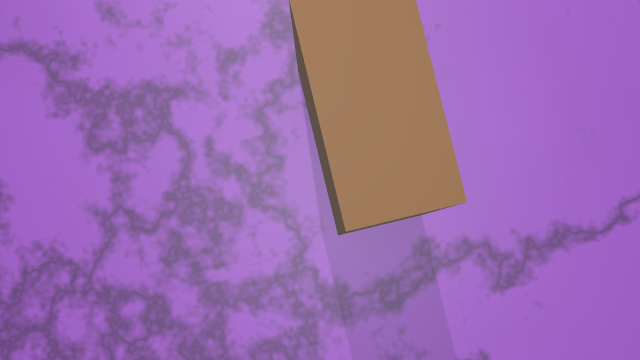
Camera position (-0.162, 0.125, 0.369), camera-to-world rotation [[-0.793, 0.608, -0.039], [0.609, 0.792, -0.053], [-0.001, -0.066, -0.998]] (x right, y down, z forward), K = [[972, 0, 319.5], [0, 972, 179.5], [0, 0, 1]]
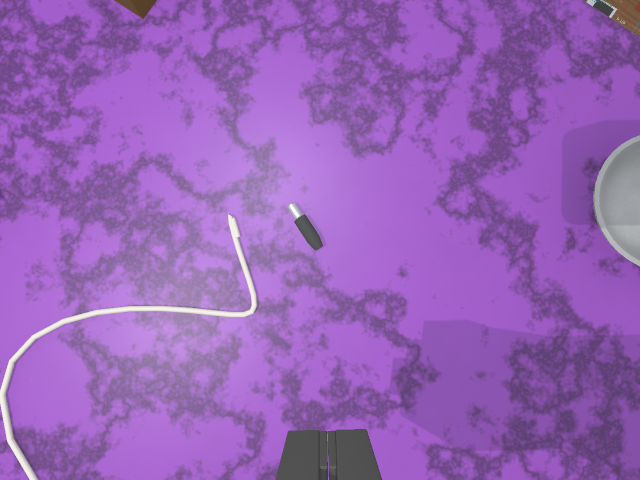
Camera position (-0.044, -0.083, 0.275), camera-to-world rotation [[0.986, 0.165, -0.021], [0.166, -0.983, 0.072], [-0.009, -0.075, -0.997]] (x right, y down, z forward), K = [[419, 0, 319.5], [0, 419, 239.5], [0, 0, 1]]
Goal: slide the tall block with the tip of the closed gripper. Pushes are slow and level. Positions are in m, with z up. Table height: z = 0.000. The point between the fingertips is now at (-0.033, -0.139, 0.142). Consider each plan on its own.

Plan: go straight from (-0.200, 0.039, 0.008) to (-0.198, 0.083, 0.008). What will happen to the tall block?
It slides along with almost no turn.

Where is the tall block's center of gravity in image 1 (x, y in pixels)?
(366, 124)

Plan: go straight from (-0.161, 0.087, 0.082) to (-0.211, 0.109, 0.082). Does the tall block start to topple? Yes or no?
Yes

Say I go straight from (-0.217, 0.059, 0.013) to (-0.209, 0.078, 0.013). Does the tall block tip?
No.
